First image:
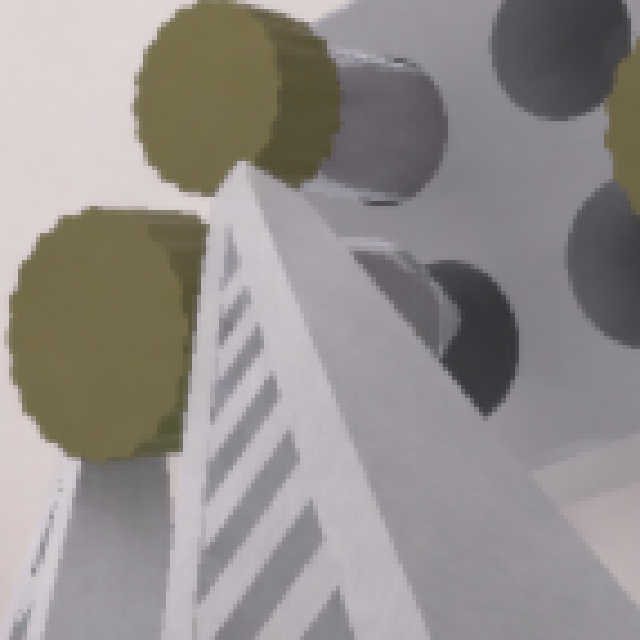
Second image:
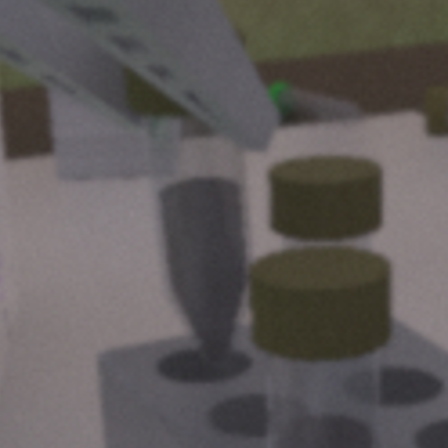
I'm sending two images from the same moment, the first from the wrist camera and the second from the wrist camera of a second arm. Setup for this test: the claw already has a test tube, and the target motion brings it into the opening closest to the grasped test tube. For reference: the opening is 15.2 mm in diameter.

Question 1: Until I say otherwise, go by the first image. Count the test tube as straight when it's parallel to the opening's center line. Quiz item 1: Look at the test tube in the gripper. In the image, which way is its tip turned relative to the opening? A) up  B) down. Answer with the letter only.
A
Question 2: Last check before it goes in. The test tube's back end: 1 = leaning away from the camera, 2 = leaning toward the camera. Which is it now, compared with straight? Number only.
2
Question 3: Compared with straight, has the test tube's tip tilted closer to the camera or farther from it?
Farther from the camera.
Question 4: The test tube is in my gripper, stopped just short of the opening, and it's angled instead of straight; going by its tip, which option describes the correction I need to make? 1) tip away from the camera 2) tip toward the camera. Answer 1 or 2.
2
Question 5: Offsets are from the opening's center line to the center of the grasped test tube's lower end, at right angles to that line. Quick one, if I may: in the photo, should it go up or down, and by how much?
Down, 2 mm
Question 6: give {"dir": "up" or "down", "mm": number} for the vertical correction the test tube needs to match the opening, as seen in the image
{"dir": "down", "mm": 2}
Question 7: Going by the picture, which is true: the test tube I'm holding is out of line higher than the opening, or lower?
higher
